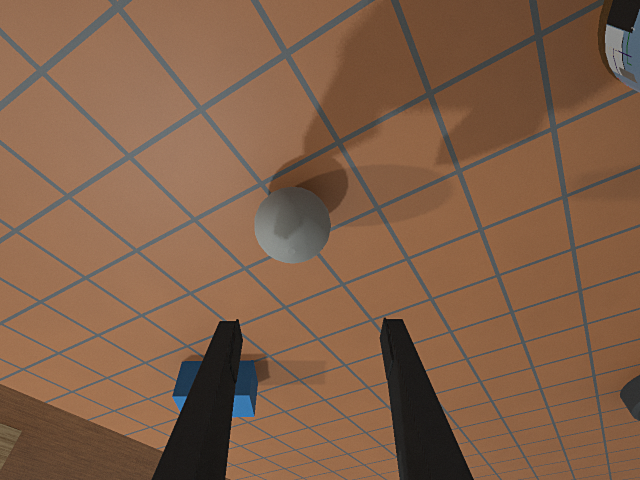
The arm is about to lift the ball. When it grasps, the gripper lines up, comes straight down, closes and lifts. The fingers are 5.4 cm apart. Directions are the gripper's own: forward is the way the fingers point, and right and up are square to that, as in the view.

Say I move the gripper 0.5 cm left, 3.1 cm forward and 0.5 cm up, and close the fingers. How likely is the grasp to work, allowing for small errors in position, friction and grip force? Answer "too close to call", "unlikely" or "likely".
unlikely

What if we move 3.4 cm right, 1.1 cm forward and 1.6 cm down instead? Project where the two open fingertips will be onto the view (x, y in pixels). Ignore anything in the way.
(326, 328) and (449, 326)

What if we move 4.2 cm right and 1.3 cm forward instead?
(346, 302) and (476, 300)

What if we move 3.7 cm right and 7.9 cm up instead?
(352, 137) and (569, 137)

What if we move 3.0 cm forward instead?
(250, 272) and (371, 271)
